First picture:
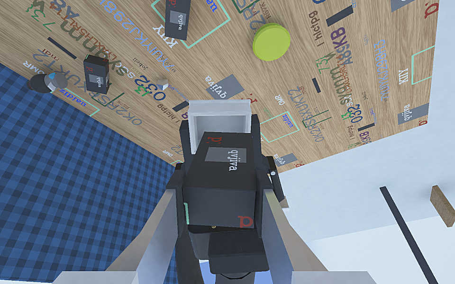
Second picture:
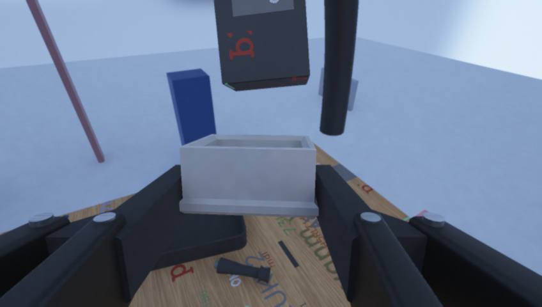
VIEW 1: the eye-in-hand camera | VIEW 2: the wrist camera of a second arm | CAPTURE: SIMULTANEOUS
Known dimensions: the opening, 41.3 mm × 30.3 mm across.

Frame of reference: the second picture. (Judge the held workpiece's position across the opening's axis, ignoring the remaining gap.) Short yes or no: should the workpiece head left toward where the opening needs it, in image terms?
Yes
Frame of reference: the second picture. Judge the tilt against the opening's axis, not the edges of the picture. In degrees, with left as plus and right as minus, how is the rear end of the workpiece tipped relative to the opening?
+5°
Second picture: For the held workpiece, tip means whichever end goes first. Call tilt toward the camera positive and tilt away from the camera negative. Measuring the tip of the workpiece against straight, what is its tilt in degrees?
+5°
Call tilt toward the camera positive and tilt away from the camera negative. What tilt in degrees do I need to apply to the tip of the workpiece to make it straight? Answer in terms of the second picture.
-5°
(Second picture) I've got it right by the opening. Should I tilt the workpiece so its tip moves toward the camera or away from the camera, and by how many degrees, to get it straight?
Tip away from the camera, 5°
